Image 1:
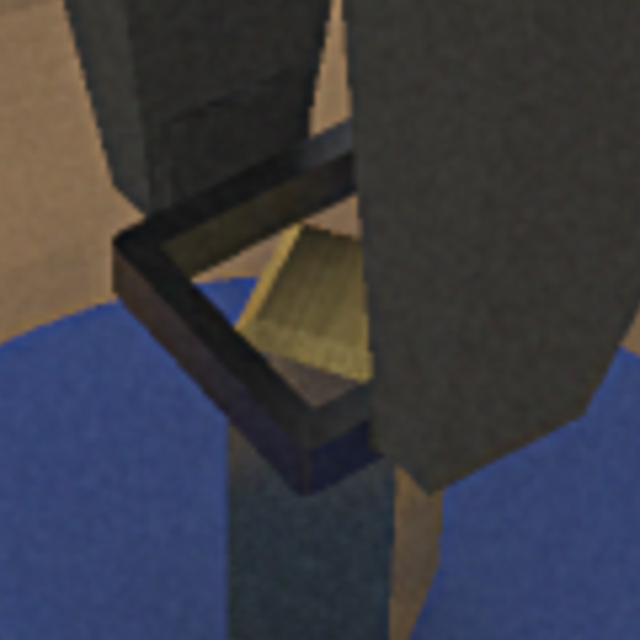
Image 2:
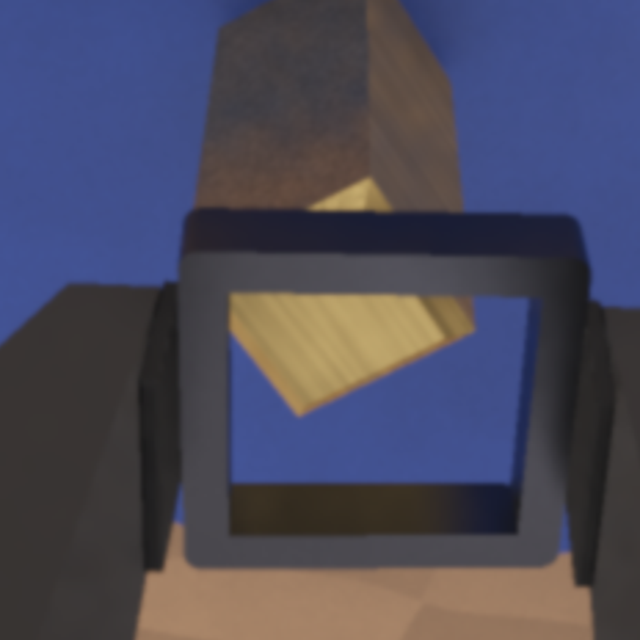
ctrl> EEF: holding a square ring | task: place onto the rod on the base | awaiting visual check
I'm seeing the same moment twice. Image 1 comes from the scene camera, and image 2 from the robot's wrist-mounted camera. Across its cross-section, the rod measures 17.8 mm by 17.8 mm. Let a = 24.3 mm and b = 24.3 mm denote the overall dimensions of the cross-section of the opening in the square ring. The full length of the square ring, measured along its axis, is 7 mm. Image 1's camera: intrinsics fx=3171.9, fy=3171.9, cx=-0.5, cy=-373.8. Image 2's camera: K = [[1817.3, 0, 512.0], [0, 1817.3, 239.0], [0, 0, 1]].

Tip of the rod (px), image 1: x=345, y=288
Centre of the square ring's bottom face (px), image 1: x=334, y=321
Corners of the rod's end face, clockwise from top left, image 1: x=303, y=222, x=434, y=261, x=389, y=358, x=254, y=316
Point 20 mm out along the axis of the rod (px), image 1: x=350, y=140
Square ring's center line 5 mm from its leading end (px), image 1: x=336, y=285
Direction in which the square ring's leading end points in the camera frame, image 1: [0.02, 0.82, 0.58]
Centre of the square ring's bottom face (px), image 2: x=377, y=370
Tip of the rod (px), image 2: x=332, y=315
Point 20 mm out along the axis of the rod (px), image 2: x=330, y=471
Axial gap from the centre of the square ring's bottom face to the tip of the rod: 2 mm
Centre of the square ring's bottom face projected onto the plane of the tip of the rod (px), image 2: x=377, y=359
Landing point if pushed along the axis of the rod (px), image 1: x=333, y=332
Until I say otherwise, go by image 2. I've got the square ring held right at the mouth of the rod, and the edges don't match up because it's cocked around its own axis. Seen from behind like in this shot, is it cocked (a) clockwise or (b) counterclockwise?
a
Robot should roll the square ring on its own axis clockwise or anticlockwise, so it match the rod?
anticlockwise
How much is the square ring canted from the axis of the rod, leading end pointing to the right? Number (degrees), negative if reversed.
-1
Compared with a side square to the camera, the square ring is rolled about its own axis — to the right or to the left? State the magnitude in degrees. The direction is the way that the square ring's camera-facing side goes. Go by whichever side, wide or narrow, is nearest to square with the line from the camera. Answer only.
Right, 5°
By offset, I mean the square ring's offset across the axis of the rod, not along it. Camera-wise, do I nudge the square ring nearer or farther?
nearer
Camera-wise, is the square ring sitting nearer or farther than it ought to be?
farther
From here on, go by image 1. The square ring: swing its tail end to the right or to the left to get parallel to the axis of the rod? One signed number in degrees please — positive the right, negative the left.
-1
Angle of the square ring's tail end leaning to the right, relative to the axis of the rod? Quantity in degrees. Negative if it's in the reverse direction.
+1
